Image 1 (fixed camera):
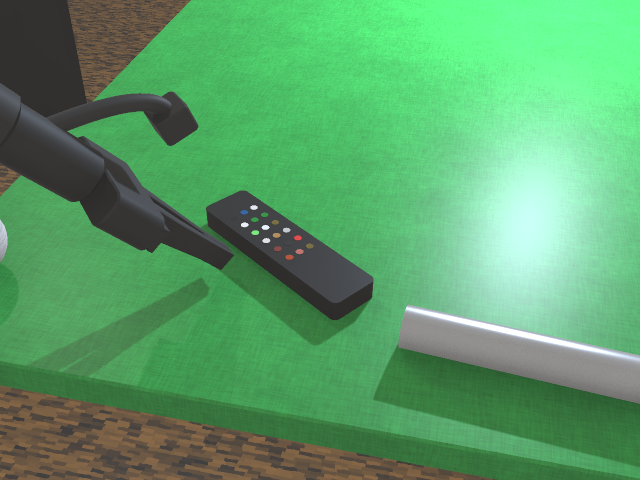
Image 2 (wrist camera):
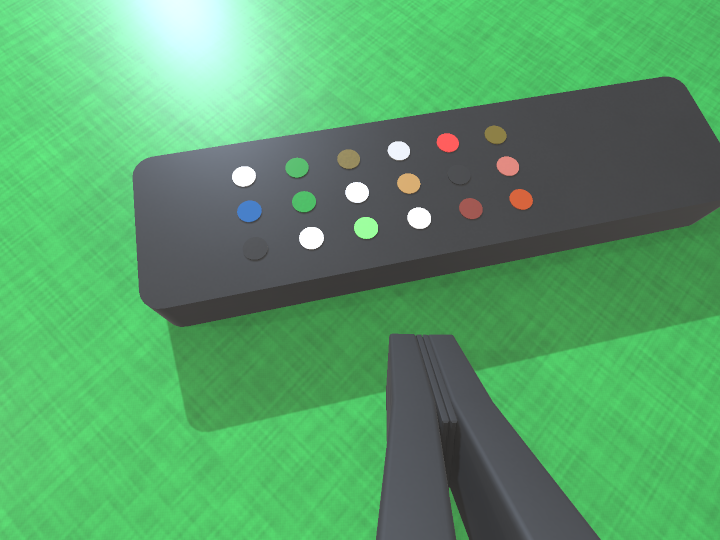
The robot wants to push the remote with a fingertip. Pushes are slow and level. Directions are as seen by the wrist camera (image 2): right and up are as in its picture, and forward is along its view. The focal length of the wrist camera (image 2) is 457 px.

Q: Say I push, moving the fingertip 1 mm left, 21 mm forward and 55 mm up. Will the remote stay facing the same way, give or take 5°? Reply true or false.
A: false

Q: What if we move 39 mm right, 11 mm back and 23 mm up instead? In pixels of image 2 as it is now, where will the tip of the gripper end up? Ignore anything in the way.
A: [584, 279]

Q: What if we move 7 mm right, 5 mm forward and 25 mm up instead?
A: [441, 270]
